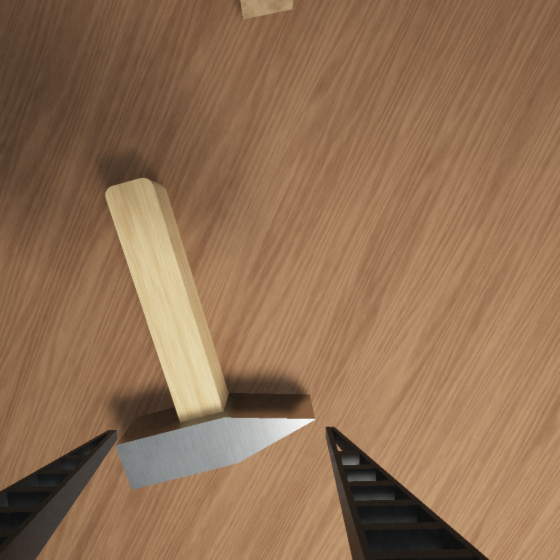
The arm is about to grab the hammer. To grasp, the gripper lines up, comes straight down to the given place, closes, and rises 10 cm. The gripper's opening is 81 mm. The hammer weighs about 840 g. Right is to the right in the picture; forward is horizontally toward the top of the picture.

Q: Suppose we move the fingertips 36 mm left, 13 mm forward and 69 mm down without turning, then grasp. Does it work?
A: No

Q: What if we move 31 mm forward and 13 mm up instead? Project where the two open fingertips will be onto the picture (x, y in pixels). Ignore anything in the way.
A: (93, 371) and (332, 368)

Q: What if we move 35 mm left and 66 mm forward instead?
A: (7, 264) and (233, 261)

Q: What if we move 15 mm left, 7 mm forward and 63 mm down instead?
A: (141, 357) and (283, 355)

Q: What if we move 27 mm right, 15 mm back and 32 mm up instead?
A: (158, 543) and (428, 538)
